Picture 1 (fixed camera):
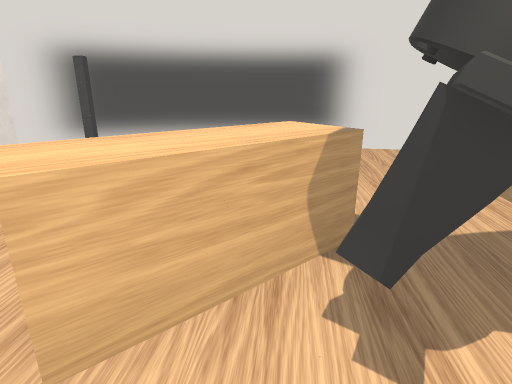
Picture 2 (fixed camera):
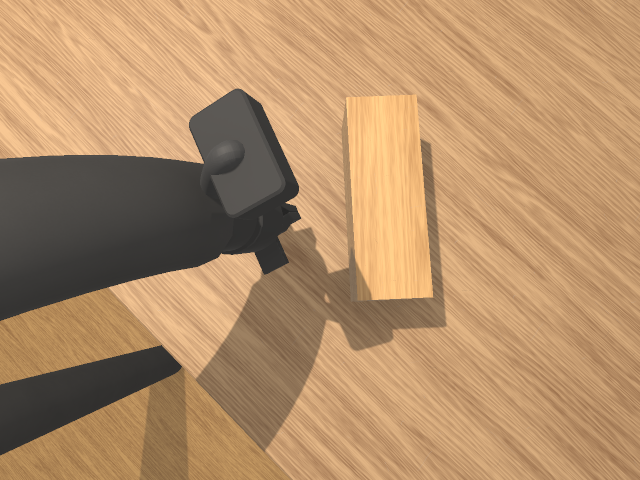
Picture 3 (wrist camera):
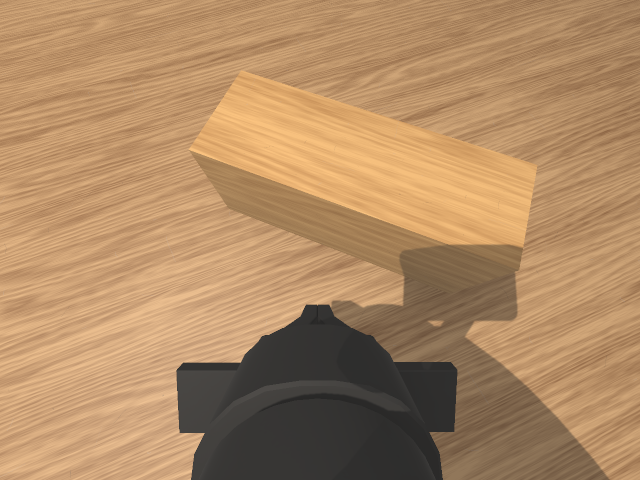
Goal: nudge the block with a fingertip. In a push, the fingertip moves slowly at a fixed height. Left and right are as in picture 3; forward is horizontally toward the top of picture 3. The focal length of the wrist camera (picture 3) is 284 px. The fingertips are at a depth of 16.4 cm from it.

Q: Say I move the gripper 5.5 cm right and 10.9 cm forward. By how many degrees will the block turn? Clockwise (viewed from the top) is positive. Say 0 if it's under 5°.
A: -41

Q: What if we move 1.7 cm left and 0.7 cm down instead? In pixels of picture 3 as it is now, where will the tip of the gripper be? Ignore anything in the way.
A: (288, 323)

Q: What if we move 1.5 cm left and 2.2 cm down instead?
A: (294, 324)

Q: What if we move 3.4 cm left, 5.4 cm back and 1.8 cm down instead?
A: (258, 421)

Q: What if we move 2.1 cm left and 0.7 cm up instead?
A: (280, 322)

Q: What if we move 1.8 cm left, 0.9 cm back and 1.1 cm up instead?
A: (282, 339)

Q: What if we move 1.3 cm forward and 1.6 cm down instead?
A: (317, 302)

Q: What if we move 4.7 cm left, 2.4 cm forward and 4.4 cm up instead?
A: (214, 264)

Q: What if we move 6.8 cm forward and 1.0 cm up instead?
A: (317, 207)
